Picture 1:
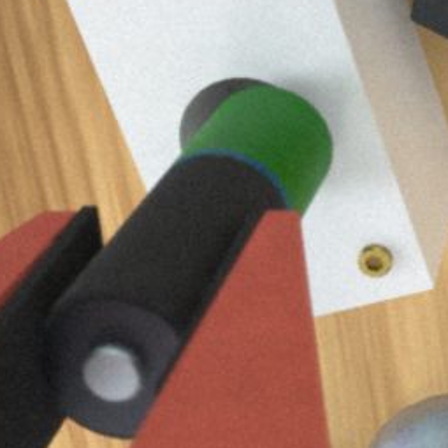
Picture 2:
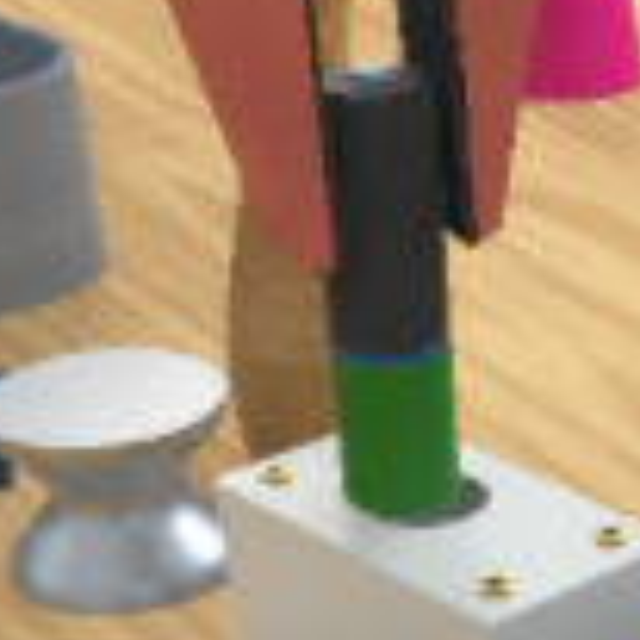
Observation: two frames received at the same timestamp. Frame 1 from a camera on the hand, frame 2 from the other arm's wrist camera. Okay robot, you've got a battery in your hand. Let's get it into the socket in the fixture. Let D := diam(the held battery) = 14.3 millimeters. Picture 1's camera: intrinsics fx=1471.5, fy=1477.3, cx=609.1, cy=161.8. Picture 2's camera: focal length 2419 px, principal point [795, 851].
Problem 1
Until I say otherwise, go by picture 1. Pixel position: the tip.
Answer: [271, 144]

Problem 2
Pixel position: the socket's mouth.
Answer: [247, 141]

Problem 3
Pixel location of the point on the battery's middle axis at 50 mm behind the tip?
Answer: [117, 369]

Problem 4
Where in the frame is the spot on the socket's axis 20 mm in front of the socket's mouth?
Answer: [200, 214]

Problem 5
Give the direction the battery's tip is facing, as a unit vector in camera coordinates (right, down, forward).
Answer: [0.04, -0.38, 0.92]

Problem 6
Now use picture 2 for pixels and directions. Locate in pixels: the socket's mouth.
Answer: [426, 498]

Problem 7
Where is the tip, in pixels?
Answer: [402, 493]

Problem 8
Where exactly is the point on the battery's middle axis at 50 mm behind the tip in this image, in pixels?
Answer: [370, 79]

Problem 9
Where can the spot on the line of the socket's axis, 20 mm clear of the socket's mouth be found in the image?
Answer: [411, 345]

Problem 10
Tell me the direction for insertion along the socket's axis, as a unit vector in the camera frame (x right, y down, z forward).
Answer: [0.00, 0.83, 0.56]

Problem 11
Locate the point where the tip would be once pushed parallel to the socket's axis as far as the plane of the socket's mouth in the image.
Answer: [403, 506]

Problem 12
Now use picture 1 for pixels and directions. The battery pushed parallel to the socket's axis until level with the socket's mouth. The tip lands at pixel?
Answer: [275, 138]

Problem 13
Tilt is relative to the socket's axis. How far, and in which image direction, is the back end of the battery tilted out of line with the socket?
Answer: 2° to the left

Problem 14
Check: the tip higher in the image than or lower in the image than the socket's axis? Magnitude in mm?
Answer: Higher, 0.4 mm
